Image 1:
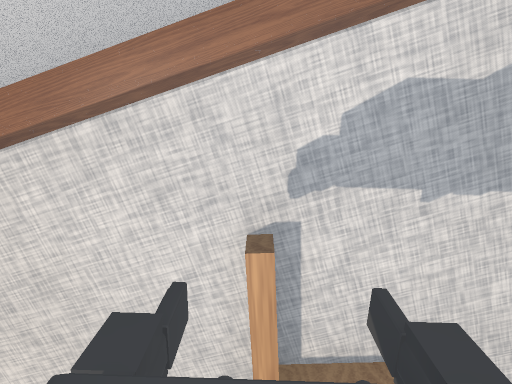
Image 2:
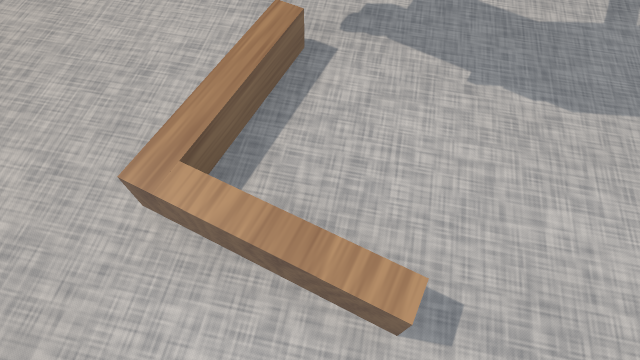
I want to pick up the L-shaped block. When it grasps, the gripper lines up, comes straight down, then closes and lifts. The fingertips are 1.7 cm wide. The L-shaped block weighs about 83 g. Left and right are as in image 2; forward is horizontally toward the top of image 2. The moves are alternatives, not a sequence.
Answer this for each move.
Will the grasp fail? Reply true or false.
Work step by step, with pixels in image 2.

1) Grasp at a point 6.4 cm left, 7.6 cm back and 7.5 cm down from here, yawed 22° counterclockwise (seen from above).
Open fingertips: (114, 112) and (258, 133)
Their height above the table: 1.0 cm
Way in: clear.
The fingers overlap it by 1.9 cm from their tips.
Width at the pads: 2.2 cm
Once gripped, the pads press on it head-on.
Weight: about 83 g
Center of mass: (252, 158), 3.2 cm horizontally from the middle of where it's gripped
The pads can hold that.
Answer: false

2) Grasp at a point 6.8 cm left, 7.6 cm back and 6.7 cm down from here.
Open fingertips: (117, 81) and (235, 144)
Their height above the table: 1.8 cm
Way in: clear.
The fingers overlap it by 1.1 cm from their tips.
Width at the pads: 1.8 cm
Once gripped, the pads press on it head-on.
Weight: about 83 g
Center of mass: (252, 158), 3.1 cm horizontally from the middle of where it's gripped
The pads can hold that.
Answer: false

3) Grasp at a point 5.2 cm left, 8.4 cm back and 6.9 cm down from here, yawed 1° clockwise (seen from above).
Open fingertips: (145, 95) and (266, 161)
Their height above the table: 1.6 cm
Way in: clear.
The fingers overlap it by 1.3 cm from their tips.
Width at the pads: 1.9 cm
Once gripped, the pads press on it head-on.
Weight: about 83 g
Center of mass: (252, 158), 3.1 cm horizontally from the middle of where it's gripped
The pads can hold that.
Answer: false
